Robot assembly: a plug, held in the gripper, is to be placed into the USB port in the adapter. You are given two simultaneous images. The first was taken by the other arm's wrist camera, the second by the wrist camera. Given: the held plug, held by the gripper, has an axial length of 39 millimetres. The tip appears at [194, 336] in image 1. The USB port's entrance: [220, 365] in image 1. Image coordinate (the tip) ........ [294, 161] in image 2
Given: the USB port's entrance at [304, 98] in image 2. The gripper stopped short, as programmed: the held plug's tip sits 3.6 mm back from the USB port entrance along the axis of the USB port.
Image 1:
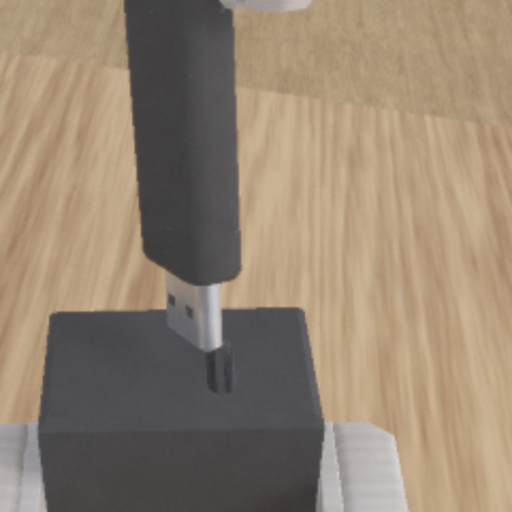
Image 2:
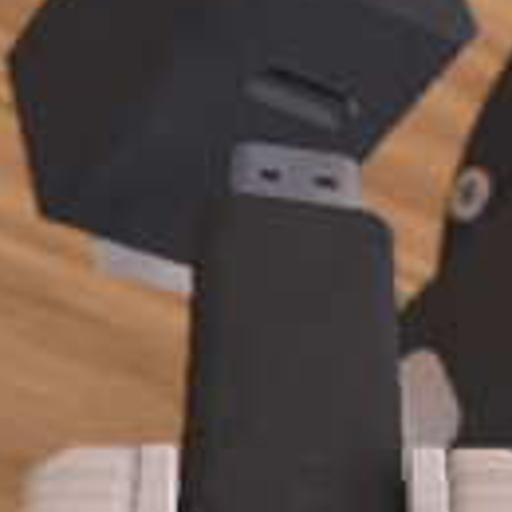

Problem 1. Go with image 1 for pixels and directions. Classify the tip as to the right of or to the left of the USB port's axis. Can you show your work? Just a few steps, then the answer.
Tip at [194, 336], USB port at [220, 365]
Gap along the axis ≈ 3.6 mm
Pushed straight in, it lands at [194, 365]
Its miss has a component of 26.0 px to the left
Scale that way ≈ 10.4 px/mm
Offset = 26.0 / 10.4 = 2.5 mm
Answer: Left

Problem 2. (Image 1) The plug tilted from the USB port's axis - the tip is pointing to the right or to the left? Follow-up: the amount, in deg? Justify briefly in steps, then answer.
Tip at [194, 336]
20 mm back along its center line: [182, 119]
If it were straight, that would be at [195, 139]
The difference has a component of 14.4 px to the left
At about 11.97 px/mm, that's 14.4 / 11.97 = 1.2 mm
Its rear end leans asin(1.2 / 20) = 3° that way, so its tip points to the right
Answer: Right, 3 deg

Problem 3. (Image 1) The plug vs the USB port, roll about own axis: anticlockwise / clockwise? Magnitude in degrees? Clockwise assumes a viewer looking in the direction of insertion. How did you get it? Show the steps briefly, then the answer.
Across its tip, its midline runs from [182, 339] to [206, 333]
Matched to the USB port, that would run from [181, 336] to [207, 335]
So it's rolled about 26° anticlockwise
Answer: Anticlockwise, 26 deg

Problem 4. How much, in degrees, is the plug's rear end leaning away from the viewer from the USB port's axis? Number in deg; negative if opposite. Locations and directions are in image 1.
+14

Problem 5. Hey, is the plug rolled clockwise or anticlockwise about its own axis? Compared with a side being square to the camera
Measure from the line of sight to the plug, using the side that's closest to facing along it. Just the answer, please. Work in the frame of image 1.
Anticlockwise

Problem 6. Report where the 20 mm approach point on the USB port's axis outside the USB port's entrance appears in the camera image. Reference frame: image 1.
[225, 178]

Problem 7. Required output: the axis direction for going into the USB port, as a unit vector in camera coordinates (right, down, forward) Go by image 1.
[0.02, 0.73, 0.68]

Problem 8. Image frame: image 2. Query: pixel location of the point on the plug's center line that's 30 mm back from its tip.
[291, 498]

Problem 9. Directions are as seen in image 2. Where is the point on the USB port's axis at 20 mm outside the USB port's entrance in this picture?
[379, 321]

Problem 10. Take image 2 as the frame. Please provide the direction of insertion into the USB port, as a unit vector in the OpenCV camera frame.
[-0.21, -0.79, 0.58]

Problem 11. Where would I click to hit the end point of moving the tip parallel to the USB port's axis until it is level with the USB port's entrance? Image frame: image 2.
[282, 124]
